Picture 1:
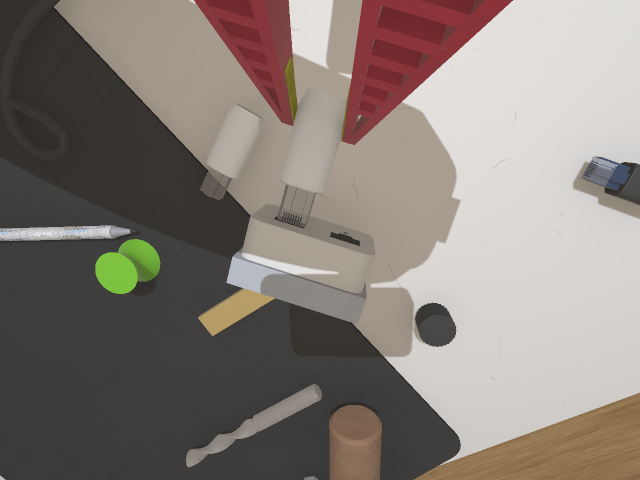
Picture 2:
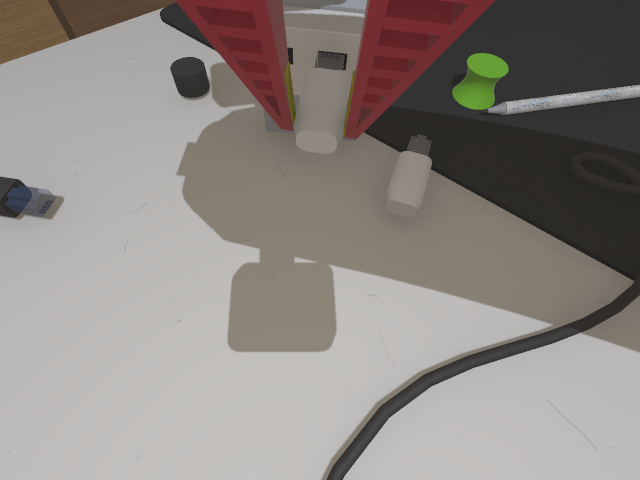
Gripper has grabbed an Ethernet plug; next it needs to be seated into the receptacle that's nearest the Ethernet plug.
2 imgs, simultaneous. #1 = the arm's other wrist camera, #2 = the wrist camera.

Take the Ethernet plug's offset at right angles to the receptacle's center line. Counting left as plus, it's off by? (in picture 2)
0.7 mm
